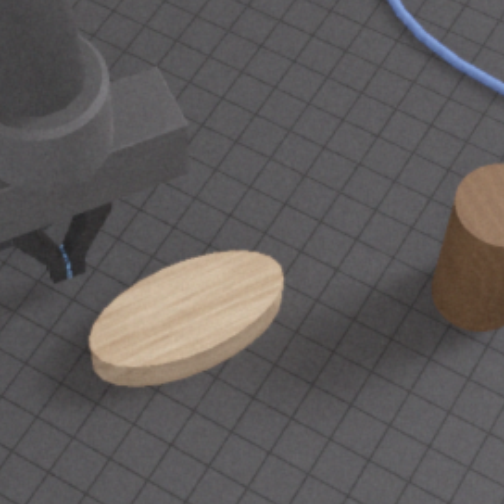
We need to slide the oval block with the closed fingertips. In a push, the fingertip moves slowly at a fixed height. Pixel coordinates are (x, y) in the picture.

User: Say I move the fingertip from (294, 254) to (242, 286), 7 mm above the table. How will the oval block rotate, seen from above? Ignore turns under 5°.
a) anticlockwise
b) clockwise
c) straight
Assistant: c
